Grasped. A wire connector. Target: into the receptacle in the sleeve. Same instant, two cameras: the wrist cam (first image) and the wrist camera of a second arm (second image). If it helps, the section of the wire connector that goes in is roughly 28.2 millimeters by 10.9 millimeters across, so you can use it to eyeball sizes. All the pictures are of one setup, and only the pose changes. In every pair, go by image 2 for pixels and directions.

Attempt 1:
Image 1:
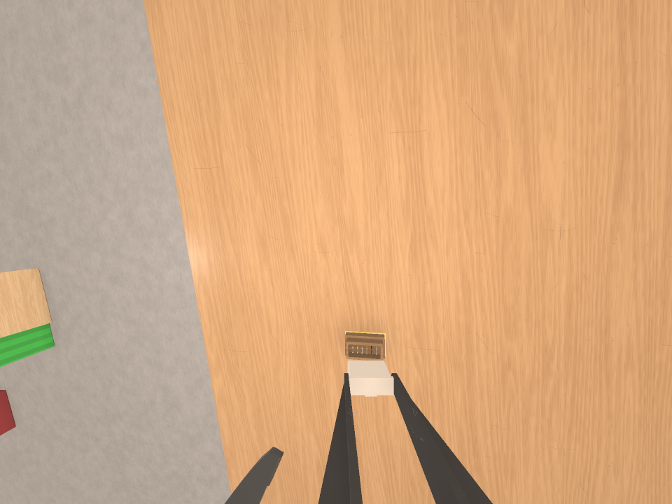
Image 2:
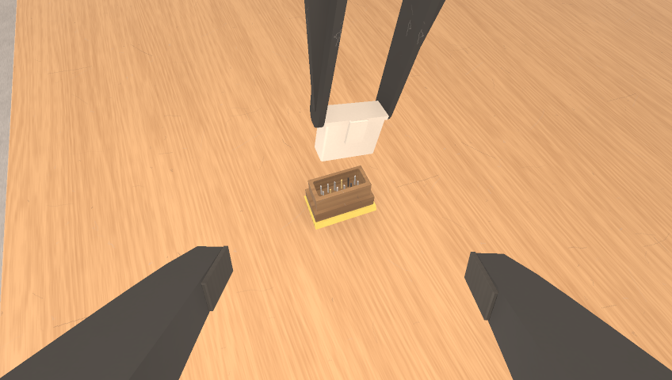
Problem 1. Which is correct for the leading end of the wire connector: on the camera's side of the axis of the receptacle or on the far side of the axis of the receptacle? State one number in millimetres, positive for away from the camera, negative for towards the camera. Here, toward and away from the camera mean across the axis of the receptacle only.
0.2

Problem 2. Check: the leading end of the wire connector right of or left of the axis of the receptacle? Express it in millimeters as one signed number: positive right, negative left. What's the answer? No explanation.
2.3

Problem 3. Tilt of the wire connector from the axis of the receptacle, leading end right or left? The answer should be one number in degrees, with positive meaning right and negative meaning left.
-9
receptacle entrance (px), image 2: (339, 182)

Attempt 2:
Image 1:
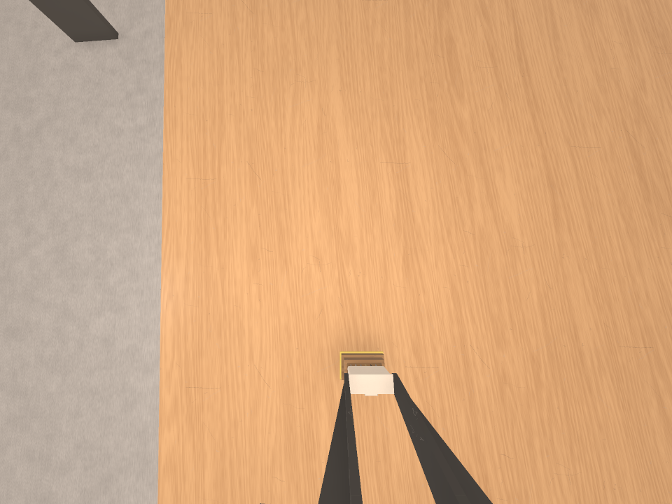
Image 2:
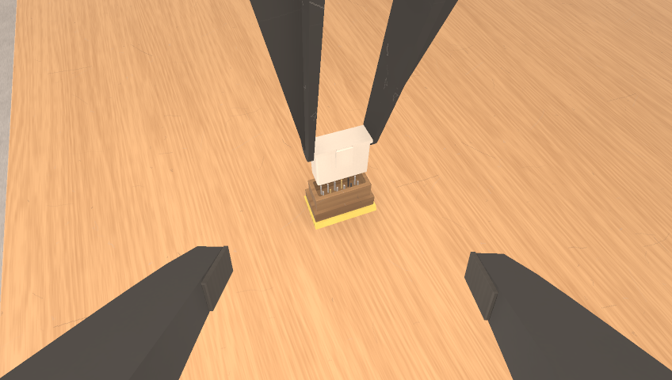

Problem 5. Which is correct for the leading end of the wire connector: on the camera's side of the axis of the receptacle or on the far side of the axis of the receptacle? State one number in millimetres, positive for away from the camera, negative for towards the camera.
0.0

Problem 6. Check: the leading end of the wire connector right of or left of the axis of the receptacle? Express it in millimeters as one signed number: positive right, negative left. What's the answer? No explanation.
0.0

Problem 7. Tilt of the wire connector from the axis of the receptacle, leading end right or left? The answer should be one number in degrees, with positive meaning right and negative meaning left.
0
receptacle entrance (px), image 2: (339, 182)

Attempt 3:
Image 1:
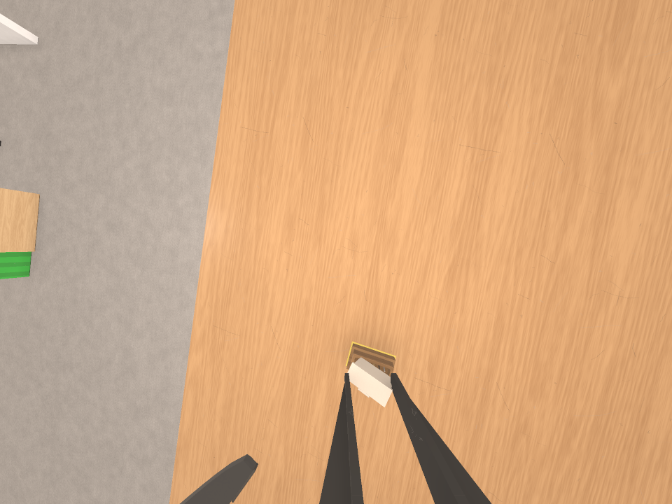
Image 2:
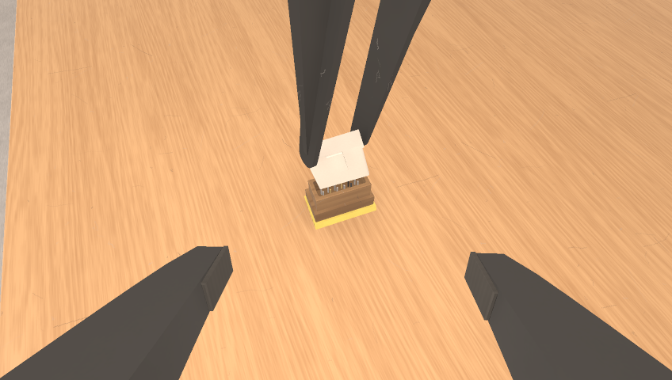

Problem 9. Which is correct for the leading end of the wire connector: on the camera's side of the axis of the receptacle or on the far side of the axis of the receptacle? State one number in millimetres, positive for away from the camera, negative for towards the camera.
0.6

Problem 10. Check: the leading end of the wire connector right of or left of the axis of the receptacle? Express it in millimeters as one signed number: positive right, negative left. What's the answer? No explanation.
2.0

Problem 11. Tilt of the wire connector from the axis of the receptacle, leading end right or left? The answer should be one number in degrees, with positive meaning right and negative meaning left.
14
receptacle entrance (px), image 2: (339, 182)

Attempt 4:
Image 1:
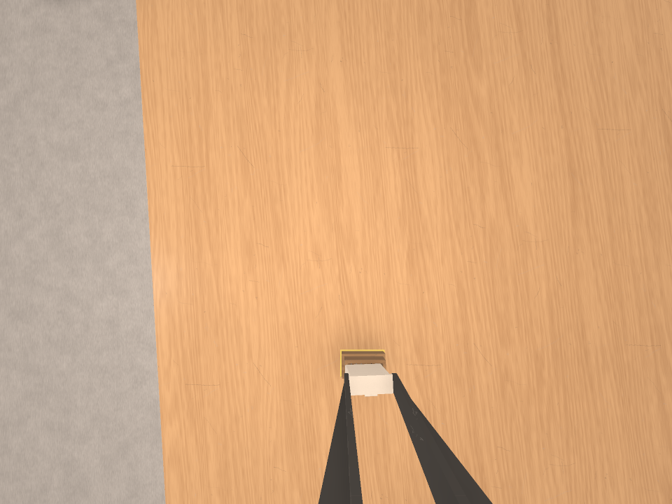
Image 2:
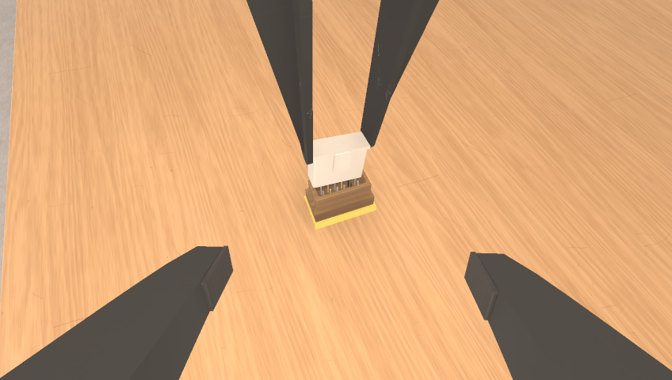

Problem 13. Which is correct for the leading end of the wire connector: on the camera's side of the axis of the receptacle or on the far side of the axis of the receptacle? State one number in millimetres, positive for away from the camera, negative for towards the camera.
0.3

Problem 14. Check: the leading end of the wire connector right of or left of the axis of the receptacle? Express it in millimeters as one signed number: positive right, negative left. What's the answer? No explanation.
-2.6

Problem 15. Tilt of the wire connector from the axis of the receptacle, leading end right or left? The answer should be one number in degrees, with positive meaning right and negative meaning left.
-5
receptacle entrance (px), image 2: (339, 182)

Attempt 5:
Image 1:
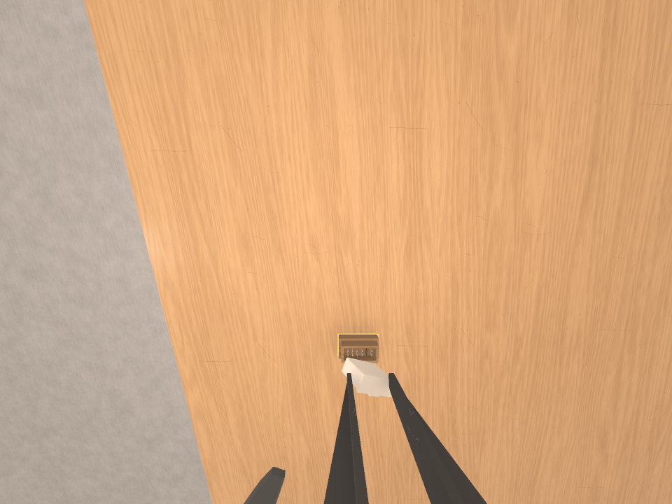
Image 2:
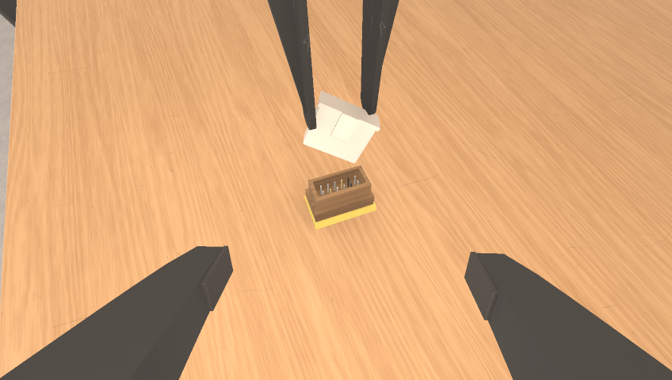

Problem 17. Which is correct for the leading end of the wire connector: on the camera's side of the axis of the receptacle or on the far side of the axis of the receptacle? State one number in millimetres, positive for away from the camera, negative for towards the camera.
2.2

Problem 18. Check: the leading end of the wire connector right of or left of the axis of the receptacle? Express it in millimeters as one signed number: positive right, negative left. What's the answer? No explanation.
-4.7

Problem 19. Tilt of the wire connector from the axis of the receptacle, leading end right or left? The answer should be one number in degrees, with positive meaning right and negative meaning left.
-25
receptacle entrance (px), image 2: (339, 182)

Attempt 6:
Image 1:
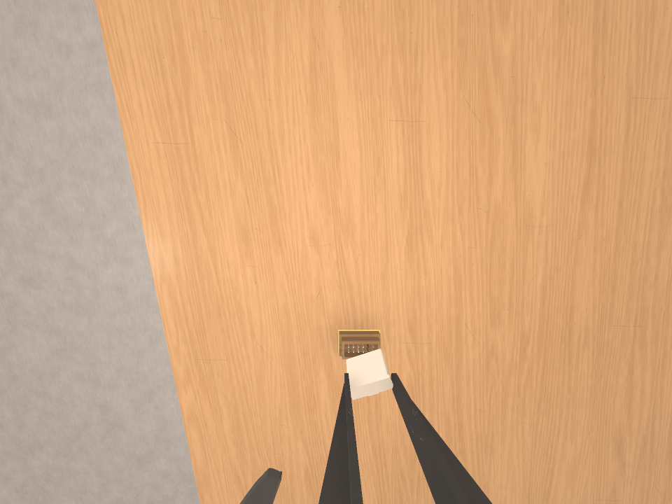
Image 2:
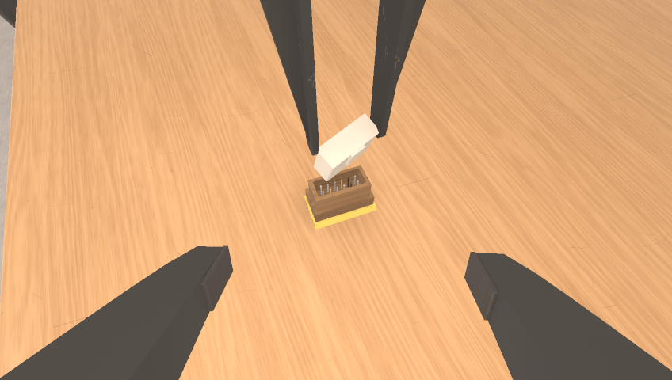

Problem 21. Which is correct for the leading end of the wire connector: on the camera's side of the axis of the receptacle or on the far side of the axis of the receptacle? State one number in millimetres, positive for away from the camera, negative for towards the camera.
2.2

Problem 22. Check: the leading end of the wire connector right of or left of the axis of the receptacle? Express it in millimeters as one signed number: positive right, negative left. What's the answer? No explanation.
0.2

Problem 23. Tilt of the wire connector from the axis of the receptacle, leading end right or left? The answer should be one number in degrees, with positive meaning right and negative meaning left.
-10
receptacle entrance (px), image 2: (339, 182)
